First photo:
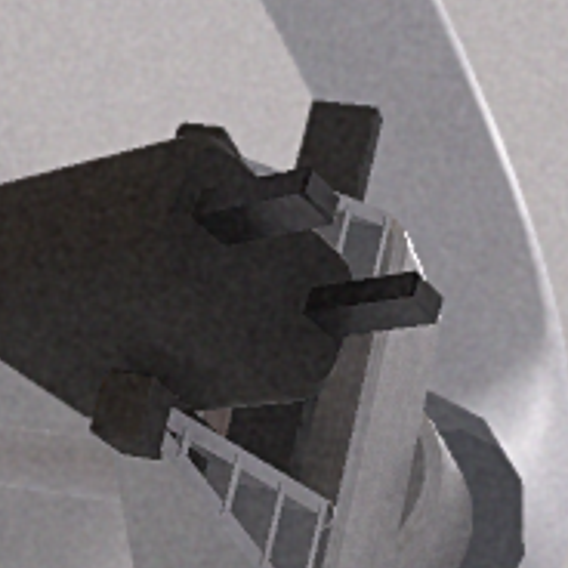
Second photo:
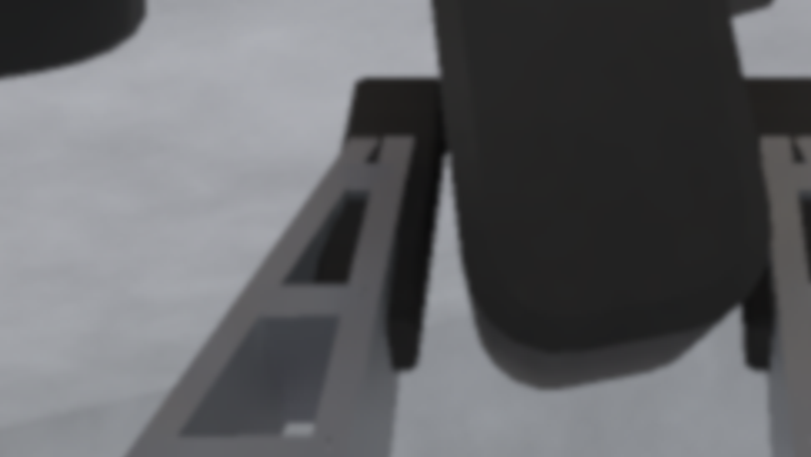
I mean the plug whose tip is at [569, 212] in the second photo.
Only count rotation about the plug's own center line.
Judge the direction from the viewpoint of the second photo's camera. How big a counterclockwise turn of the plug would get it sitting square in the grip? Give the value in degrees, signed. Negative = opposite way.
-10
